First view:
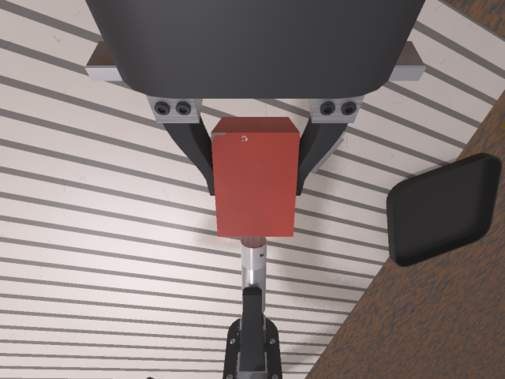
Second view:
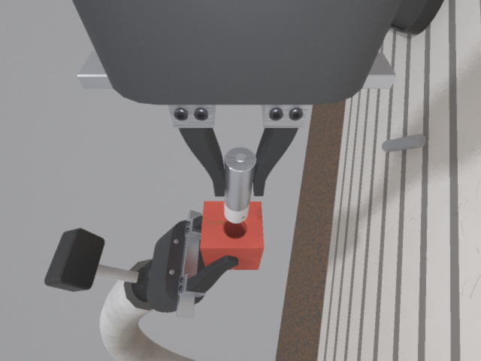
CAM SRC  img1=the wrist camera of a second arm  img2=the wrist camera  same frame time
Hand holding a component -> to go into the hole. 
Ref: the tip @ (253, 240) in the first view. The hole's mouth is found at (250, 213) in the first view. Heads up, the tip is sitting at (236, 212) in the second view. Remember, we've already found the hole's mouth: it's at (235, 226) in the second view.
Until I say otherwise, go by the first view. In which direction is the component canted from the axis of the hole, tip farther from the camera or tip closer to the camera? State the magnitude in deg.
closer, 2 degrees

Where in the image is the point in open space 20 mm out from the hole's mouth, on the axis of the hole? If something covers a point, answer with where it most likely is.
(250, 239)

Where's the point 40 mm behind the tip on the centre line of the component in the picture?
(253, 283)

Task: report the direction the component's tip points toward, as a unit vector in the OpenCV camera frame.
[0.00, -0.90, -0.43]

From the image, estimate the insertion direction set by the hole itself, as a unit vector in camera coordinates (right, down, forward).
[0.00, -0.91, -0.41]

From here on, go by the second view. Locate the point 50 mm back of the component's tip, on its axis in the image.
(239, 174)

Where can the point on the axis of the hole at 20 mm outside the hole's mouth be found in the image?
(235, 215)

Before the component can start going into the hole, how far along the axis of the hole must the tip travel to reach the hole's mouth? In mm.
21.0 mm

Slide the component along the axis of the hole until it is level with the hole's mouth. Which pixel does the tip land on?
(235, 224)

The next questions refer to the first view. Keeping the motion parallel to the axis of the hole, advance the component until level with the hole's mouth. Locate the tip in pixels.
(253, 213)

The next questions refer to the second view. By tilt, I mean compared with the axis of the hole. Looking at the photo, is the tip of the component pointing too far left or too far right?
It's pointing too far left.

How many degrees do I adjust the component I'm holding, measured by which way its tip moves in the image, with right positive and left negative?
2°
